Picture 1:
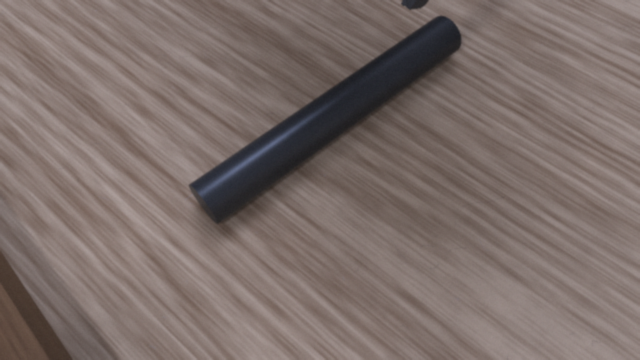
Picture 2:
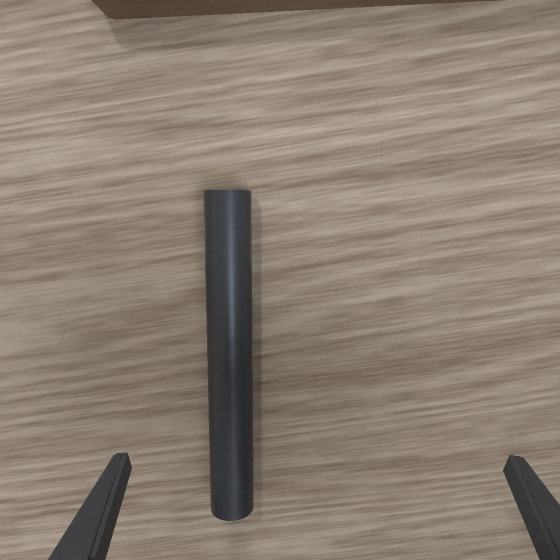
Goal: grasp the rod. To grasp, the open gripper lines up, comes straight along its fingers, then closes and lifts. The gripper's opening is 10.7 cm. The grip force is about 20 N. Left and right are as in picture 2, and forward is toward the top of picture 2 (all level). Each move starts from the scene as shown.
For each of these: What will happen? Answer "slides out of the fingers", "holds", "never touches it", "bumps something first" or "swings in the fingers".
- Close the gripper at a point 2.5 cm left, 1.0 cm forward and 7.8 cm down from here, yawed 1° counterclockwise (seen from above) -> bumps something first
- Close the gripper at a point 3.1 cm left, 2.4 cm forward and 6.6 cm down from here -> holds
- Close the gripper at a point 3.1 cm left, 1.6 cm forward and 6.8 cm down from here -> holds
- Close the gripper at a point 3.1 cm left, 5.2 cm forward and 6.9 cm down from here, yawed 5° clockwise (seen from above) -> holds
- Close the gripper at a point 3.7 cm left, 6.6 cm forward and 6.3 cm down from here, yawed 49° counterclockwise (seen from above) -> slides out of the fingers
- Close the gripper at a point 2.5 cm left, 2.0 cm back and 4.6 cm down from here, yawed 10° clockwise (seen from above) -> never touches it
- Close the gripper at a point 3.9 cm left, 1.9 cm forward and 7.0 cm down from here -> holds
